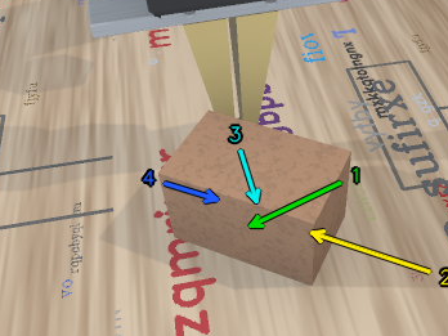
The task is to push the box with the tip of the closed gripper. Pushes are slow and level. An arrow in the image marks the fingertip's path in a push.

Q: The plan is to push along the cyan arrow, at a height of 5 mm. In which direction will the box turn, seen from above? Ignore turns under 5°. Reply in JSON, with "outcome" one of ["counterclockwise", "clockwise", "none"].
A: {"outcome": "counterclockwise"}
